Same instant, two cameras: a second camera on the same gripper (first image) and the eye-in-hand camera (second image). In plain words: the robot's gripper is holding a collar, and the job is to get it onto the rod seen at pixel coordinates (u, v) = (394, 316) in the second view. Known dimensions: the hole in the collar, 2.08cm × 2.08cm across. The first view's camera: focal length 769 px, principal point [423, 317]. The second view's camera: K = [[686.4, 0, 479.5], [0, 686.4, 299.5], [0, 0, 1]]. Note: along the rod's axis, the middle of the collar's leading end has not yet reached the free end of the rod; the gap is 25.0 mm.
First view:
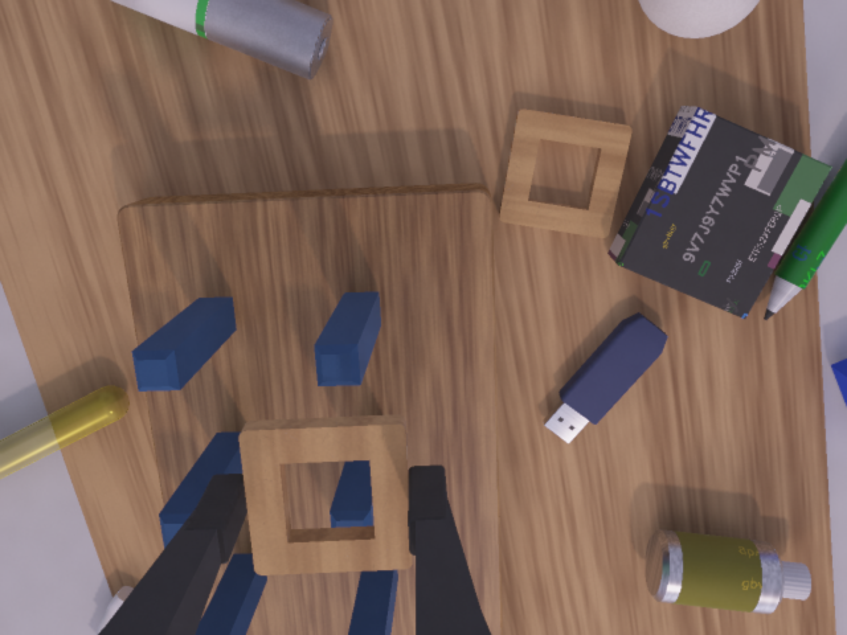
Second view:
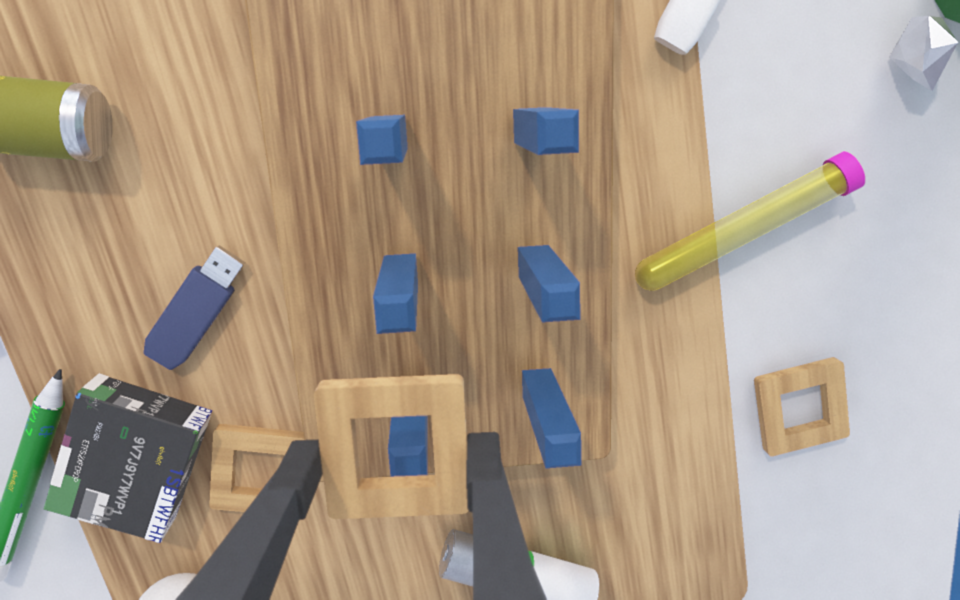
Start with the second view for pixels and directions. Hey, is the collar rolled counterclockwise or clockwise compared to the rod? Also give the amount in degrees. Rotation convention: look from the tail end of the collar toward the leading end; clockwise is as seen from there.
0°

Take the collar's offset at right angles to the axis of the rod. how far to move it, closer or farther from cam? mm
closer, 27 mm

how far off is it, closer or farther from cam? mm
farther, 27 mm

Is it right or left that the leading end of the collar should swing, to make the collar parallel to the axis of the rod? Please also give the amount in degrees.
Left, 3°
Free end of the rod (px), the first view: [350, 532]
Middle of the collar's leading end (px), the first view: [330, 489]
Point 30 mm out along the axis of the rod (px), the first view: [333, 600]
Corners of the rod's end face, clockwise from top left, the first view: [335, 520], [363, 520], [365, 544], [338, 544]
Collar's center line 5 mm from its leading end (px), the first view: [328, 500]
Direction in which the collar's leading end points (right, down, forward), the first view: [-0.01, -0.28, 0.96]
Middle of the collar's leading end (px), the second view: [396, 442]
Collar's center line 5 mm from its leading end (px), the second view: [394, 451]
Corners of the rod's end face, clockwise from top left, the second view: [380, 304], [406, 302], [408, 327], [382, 329]
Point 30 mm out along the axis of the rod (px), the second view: [389, 352]
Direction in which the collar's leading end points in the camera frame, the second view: [-0.01, -0.28, 0.96]
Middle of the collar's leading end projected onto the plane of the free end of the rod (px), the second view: [399, 402]
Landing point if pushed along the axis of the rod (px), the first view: [345, 443]

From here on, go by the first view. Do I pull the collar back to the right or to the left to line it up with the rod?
right
